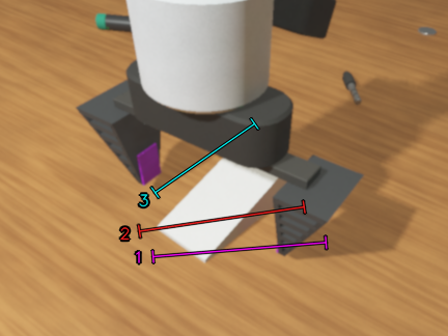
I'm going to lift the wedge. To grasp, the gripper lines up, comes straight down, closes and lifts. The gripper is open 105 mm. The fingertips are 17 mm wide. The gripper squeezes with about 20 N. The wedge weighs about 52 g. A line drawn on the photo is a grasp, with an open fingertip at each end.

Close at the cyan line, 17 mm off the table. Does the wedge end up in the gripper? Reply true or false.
false
